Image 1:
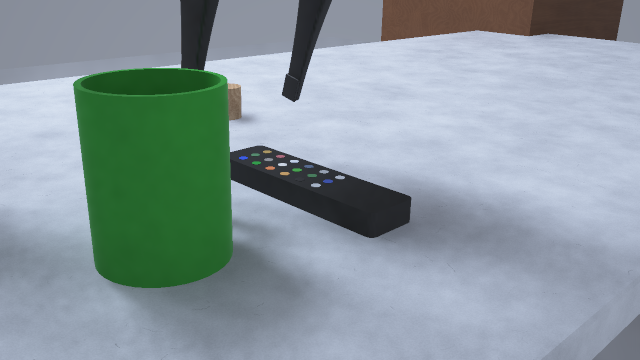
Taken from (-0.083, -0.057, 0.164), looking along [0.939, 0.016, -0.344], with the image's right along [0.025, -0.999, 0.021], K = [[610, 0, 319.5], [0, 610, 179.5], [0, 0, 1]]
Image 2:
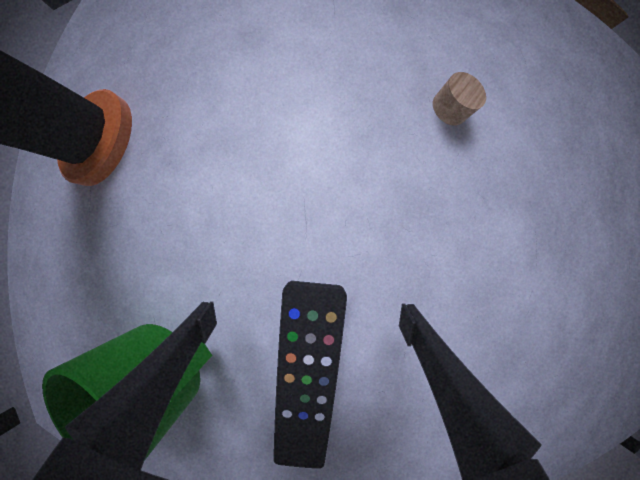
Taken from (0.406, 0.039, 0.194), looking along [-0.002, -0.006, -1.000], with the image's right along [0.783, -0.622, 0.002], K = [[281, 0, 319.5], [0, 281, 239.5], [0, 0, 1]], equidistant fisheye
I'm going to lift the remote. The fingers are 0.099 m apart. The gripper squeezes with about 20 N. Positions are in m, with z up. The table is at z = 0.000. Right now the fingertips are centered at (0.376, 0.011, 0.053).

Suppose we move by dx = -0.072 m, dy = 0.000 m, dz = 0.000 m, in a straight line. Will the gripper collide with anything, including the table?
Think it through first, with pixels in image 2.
Path of the gripper's tip: (306, 316) to (211, 383)
Height above the table: 0.053 m to 0.053 m
After 0.021 m, a finger hits the mug at (153, 385).
Answer: Yes
